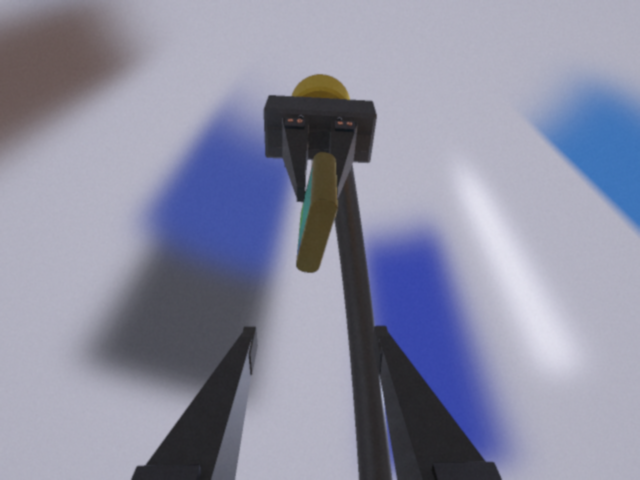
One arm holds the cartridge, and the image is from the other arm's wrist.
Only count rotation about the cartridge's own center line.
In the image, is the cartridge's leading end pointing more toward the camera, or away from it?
Toward

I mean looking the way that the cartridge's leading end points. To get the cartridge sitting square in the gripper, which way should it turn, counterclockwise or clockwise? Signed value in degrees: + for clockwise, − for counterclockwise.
9.9
